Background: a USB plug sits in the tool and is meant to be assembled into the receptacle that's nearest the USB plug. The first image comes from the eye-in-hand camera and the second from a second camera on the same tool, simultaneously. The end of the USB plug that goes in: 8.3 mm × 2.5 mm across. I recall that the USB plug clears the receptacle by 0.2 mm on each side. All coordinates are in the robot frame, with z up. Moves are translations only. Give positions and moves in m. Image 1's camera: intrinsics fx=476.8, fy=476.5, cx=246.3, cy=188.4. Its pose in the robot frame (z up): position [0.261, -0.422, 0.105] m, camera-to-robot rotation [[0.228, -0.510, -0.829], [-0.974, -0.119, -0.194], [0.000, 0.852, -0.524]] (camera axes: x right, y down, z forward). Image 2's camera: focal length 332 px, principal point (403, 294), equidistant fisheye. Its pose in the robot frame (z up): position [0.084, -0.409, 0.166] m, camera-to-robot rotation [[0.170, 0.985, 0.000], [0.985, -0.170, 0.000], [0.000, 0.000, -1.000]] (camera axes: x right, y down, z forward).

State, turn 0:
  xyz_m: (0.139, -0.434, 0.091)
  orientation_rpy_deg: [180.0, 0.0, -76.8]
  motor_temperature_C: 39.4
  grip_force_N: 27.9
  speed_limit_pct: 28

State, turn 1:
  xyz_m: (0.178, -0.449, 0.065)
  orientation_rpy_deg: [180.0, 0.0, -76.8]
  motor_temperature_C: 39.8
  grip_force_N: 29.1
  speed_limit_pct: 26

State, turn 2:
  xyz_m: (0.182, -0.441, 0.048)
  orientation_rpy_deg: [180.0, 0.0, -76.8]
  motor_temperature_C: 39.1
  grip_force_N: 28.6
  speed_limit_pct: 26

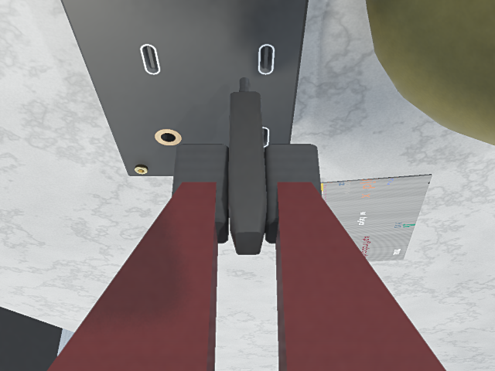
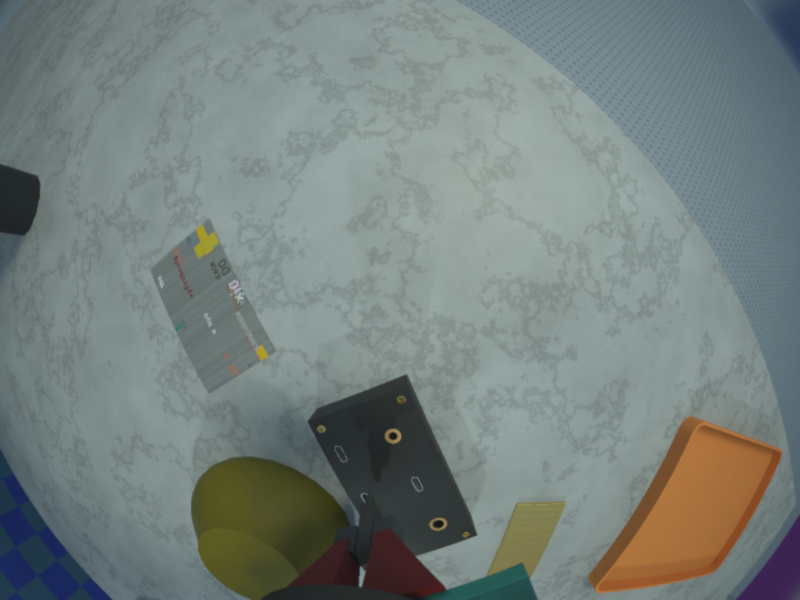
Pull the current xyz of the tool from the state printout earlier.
(0.182, -0.441, 0.048)

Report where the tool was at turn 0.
(0.139, -0.434, 0.091)

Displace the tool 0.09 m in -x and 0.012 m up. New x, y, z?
(0.092, -0.441, 0.060)
